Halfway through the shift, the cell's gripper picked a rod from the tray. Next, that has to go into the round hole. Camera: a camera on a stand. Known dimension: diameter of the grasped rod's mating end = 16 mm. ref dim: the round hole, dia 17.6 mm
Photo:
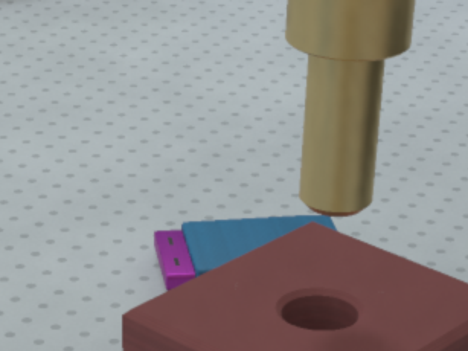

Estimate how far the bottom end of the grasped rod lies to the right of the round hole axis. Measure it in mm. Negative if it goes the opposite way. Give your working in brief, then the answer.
Tip at [335, 205], round hole at [320, 308]
Gap along the axis ≈ 25.7 mm
Pushed straight in, it lands at [329, 309]
Its miss has a component of 9.3 px to the right
Scale that way ≈ 4.43 px/mm
Offset = 9.3 / 4.43 = 2.1 mm
=> +2.1

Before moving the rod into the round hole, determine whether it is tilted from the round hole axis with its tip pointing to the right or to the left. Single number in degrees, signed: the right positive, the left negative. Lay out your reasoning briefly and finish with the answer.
Tip at [335, 205]
30 mm back along its center line: [345, 73]
If it were straight, that would be at [342, 75]
The difference has a component of 3.1 px to the right
At about 4.8 px/mm, that's 3.1 / 4.8 = 0.6 mm
Its back end leans asin(0.6 / 30) = 1° that way, so its tip points to the left
=> -1
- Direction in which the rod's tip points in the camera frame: [-0.04, 0.87, 0.48]
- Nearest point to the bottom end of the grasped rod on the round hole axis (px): [325, 205]
